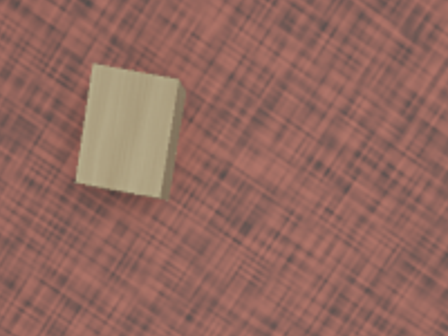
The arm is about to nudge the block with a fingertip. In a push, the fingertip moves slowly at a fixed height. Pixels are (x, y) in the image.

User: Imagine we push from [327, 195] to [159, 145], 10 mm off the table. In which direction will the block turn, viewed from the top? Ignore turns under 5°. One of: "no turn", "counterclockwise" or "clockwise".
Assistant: no turn
